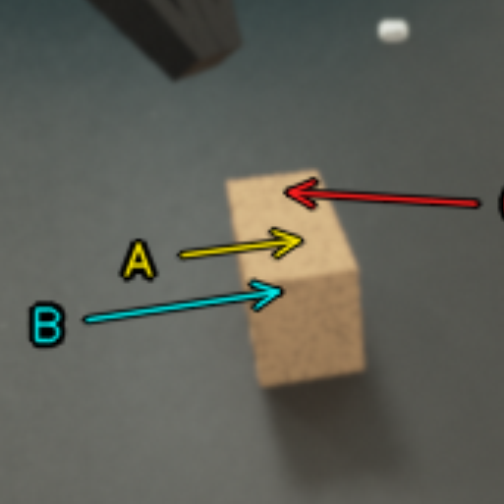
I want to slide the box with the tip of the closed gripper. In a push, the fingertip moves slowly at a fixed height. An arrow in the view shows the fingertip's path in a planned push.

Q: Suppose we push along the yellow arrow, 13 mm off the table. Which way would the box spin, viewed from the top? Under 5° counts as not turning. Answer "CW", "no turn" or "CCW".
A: CW
